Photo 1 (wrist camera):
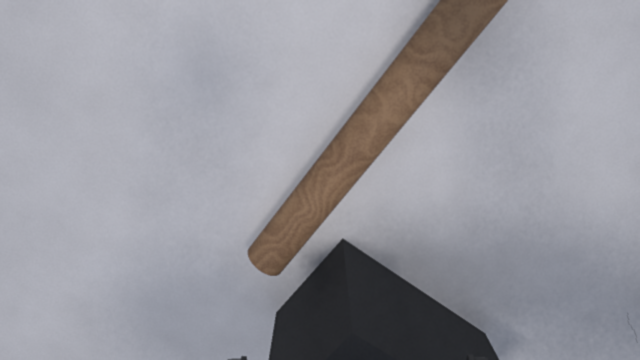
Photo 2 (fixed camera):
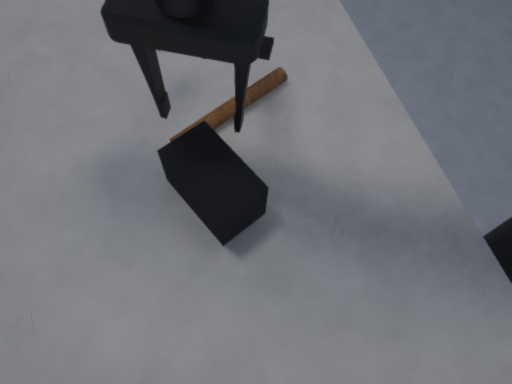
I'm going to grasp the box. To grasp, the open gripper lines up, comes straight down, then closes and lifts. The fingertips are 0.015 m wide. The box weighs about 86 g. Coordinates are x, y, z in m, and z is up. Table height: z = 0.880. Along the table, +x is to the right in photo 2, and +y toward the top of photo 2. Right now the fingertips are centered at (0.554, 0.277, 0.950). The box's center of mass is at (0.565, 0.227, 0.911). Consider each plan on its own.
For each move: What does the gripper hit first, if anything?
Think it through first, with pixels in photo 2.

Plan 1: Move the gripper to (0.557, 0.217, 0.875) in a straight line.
Path of the gripper's tip: (202, 119) to (207, 207)
Height above the table: 0.070 m to -0.005 m
After 0.027 m, a finger hits the box at (234, 152).
Answer: The box

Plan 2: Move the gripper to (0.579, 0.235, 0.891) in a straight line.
Path of the gripper's tip: (202, 119) to (227, 185)
Height above the table: 0.070 m to 0.011 m
After 0.030 m, a finger hits the box at (176, 138).
Answer: The box

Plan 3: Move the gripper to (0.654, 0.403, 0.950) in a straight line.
Path of the gripper's tip: (202, 119) to (297, 29)
Height above the table: 0.070 m to 0.070 m
Nothing is in the way.
Answer: Nothing

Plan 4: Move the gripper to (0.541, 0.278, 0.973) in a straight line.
Path of the gripper's tip: (202, 119) to (185, 103)
Height above the table: 0.070 m to 0.093 m
Nothing is in the way.
Answer: Nothing

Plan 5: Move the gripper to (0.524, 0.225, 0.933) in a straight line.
Path of the gripper's tip: (202, 119) to (169, 173)
Height above the table: 0.070 m to 0.053 m
After 0.034 m, a finger hits the box at (218, 162).
Answer: The box
